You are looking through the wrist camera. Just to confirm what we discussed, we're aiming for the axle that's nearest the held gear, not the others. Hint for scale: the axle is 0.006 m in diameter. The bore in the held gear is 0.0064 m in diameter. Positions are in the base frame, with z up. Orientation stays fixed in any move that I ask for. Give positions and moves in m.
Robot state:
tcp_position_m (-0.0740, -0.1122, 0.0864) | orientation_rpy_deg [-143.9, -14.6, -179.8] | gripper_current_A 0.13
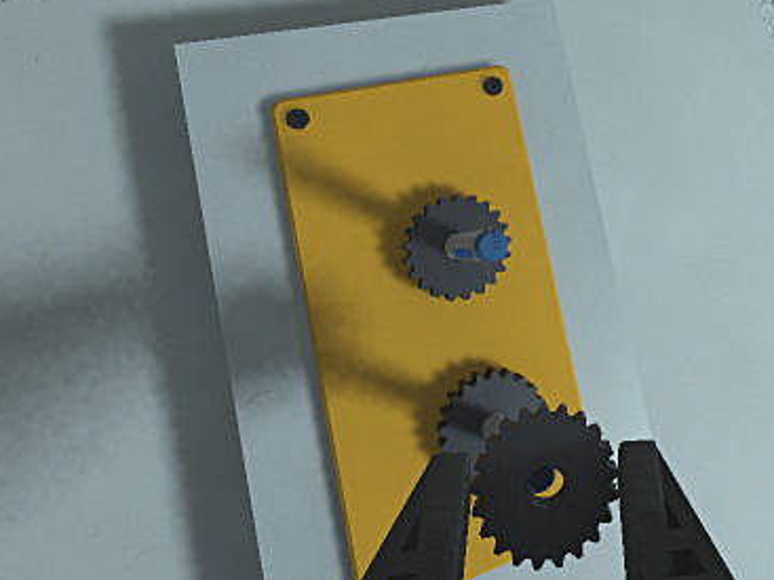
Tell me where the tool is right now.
(-0.0740, -0.1122, 0.0864)
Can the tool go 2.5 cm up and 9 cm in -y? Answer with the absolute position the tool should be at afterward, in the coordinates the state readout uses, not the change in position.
(-0.0740, -0.2022, 0.1114)
